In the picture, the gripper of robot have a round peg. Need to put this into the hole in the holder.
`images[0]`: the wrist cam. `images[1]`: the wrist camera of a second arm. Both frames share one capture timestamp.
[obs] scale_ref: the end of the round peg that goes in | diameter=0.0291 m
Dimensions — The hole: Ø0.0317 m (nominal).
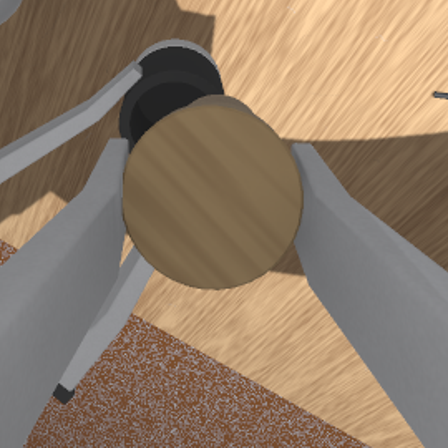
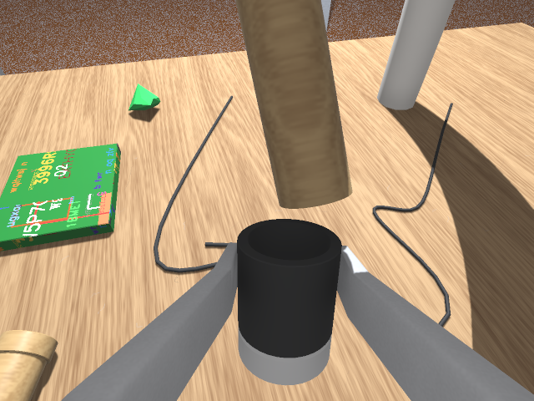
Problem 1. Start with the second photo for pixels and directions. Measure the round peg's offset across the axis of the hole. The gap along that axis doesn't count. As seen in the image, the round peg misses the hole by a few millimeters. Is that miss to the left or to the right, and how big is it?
To the right, 9.0 mm

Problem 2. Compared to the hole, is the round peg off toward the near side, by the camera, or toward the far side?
Toward the far side, 11.3 mm.

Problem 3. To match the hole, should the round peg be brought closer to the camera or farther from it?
Closer

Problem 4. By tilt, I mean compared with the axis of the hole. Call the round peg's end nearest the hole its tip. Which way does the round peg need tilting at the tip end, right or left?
Left

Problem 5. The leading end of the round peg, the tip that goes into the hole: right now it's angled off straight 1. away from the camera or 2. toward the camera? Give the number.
2

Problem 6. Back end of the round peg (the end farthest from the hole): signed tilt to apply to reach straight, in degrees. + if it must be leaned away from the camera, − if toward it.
-6°
